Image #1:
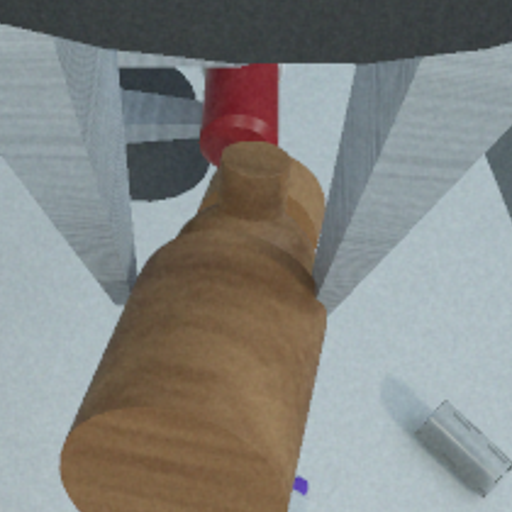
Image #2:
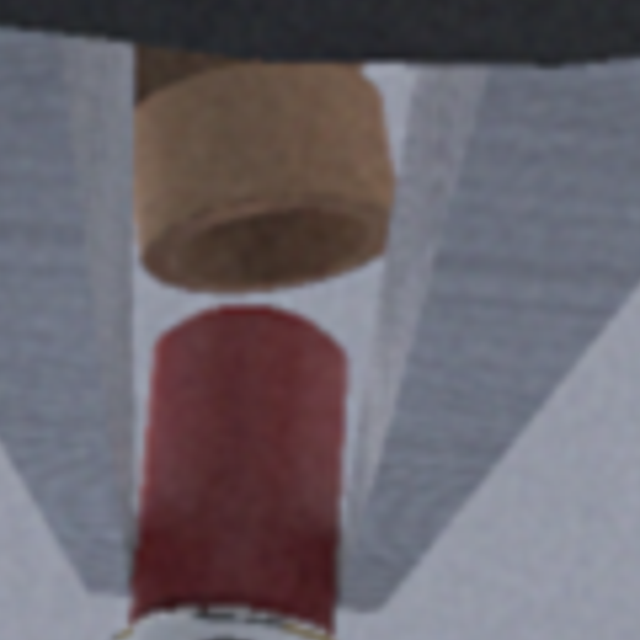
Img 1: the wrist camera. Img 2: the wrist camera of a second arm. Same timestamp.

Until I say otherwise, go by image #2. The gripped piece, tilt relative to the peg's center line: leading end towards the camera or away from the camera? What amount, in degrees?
Away, 10°
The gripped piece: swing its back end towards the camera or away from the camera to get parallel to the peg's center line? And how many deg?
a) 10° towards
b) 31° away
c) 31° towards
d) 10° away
d
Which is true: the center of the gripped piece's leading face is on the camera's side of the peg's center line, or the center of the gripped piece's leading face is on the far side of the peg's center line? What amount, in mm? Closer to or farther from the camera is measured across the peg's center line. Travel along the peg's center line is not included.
Far side, 6.3 mm
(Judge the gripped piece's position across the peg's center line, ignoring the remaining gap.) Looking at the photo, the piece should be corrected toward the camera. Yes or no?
Yes
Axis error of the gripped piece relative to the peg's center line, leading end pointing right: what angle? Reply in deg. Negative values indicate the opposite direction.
12
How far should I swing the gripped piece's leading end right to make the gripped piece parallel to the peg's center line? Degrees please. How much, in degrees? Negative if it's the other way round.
-12
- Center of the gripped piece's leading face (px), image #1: [266, 200]
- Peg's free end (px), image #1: [238, 150]
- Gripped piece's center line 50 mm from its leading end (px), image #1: [213, 360]
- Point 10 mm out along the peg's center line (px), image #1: [236, 182]
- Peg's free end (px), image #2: [252, 341]
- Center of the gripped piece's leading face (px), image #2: [272, 248]
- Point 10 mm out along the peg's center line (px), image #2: [259, 244]
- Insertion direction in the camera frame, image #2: [-0.04, 0.95, -0.32]
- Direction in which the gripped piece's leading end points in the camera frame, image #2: [0.15, 0.98, -0.13]
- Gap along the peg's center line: 13.6 mm
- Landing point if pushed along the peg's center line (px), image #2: [263, 376]
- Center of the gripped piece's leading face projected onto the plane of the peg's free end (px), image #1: [267, 156]
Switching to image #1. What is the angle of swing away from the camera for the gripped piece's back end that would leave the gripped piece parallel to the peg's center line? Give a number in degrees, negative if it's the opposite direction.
12
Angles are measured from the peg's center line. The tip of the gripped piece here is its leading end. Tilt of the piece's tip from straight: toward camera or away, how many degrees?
Away, 12°
